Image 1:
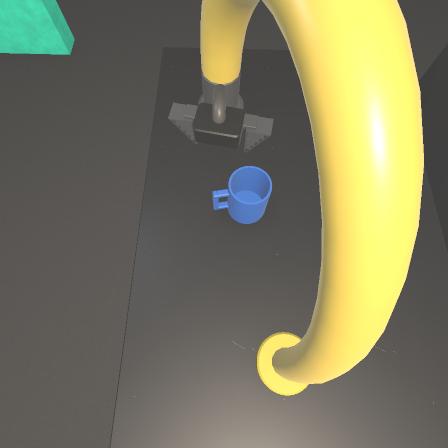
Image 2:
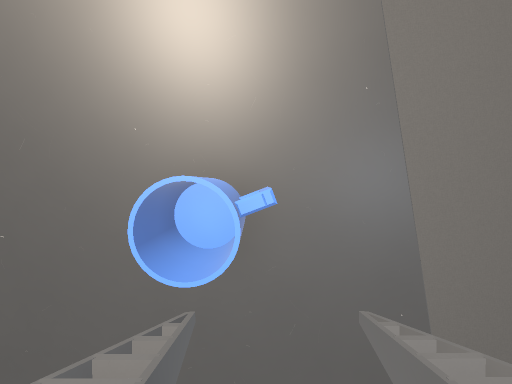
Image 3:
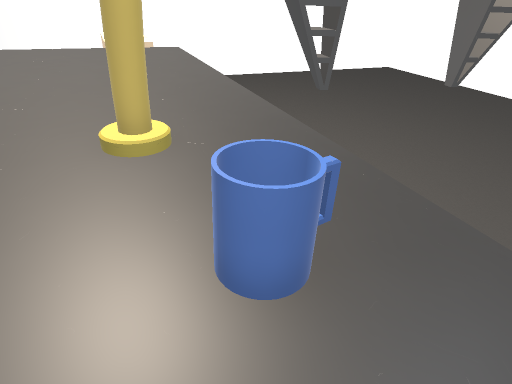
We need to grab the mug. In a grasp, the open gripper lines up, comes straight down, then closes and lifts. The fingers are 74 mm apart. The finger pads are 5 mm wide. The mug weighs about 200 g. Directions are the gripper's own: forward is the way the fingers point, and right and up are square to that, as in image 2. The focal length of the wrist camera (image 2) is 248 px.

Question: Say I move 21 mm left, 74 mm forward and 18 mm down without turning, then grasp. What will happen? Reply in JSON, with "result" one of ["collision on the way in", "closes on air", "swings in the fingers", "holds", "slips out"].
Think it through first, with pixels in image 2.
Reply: Open fingertips: [191, 287] and [290, 287]
Their height above the table: 65 mm
Way in: clear.
Between the pads: nothing. They close 7 mm to the side of it.
Answer: {"result": "closes on air"}

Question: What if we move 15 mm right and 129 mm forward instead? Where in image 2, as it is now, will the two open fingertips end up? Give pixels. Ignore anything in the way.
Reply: [242, 244] and [318, 244]

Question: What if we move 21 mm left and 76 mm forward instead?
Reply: [191, 262] and [289, 262]

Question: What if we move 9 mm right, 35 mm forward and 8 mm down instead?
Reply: [224, 298] and [349, 298]

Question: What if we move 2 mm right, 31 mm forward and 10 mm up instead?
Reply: [211, 269] and [339, 269]

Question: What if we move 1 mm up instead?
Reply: [195, 315] and [358, 315]

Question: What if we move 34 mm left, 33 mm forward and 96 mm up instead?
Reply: [146, 119] and [277, 119]

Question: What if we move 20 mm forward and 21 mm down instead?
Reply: [204, 335] and [341, 334]
